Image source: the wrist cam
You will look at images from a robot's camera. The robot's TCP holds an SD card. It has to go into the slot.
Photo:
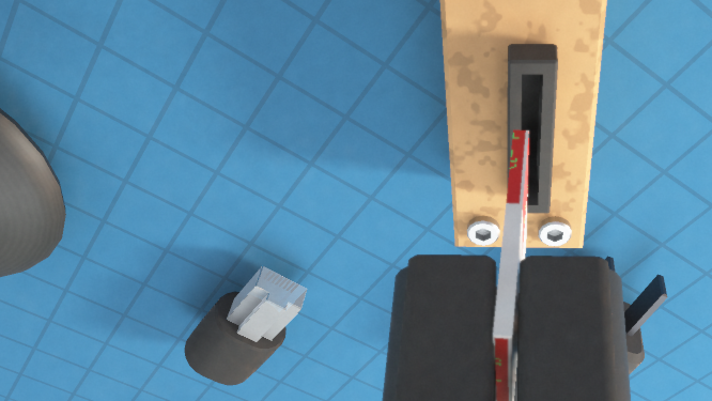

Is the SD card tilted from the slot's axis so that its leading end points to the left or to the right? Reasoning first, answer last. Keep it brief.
Leading end at [520, 188]
30 mm back along its center line: [504, 372]
If it were straight, that would be at [520, 349]
The difference has a component of 16.6 px to the left
At about 8.35 px/mm, that's 16.6 / 8.35 = 2.0 mm
Its back end leans asin(2.0 / 30) = 4° that way, so its leading end points to the right
Final answer: right
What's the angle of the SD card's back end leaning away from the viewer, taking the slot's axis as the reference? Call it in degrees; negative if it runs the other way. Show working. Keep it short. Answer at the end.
If it were straight, the SD card would be seen about 39° from end-on
It's seen about 49° from end-on
Its back end leans 49 - 39 = 10° away from the viewer, so its leading end points toward the viewer
Final answer: +10
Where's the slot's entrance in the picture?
[530, 144]
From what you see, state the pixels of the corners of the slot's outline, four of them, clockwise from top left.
[521, 74], [543, 74], [538, 205], [519, 205]
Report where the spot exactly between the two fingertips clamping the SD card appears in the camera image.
[507, 296]
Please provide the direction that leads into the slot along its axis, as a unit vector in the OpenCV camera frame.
[0.03, -0.68, 0.74]
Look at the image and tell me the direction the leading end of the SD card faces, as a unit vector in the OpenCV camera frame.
[0.09, -0.79, 0.61]
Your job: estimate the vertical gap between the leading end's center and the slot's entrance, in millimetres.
10.6 mm
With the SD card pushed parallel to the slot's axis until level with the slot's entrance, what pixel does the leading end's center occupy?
[520, 146]
